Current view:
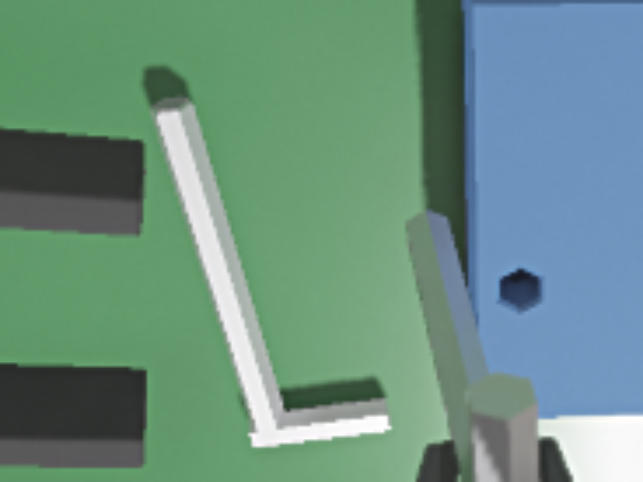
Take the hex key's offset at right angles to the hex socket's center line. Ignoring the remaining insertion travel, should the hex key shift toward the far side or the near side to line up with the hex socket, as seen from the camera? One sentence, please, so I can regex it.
It should shift toward the far side.
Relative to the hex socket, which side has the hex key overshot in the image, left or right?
Left
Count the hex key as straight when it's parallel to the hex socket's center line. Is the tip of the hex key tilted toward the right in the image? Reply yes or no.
no
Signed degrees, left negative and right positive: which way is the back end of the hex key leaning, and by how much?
+7°
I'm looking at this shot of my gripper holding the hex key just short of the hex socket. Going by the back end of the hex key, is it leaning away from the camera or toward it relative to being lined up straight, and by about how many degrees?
Away from the camera, 5°
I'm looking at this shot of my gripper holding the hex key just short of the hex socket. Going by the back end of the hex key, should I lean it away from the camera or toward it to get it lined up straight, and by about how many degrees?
Toward the camera, 5°
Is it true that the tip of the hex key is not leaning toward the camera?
No
